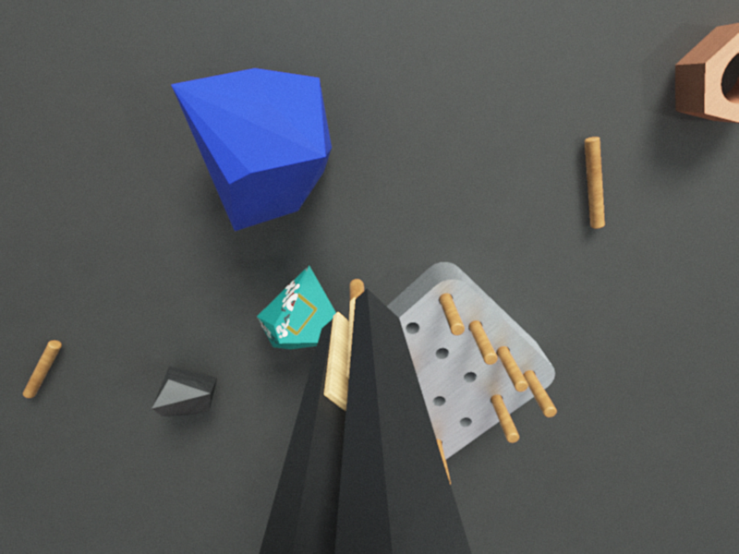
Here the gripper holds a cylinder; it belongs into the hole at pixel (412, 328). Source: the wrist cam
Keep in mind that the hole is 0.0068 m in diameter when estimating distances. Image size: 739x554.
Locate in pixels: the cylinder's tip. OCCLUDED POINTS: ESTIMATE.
(356, 285)

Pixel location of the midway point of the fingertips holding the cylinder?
(360, 320)

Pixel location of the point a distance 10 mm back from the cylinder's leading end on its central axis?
(357, 295)

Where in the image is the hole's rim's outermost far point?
(413, 334)

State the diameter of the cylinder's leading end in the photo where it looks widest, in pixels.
12

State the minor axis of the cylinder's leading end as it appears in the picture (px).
10

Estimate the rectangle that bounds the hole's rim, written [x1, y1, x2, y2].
[405, 322, 419, 334]

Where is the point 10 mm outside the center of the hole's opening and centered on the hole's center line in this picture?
(415, 339)

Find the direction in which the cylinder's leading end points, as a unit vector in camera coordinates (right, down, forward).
[-0.05, -0.40, 0.92]

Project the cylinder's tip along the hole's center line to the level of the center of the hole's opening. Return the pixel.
(356, 272)

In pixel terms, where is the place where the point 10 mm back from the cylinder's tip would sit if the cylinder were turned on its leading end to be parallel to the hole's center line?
(356, 296)

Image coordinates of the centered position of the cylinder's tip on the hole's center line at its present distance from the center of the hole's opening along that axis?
(415, 343)

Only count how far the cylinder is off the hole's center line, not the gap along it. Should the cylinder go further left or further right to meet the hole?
right

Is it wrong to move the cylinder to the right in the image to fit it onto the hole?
No

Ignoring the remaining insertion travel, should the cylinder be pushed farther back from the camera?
Yes.

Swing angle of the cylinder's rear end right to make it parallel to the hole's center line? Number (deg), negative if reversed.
-2

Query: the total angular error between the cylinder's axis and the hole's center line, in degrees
2
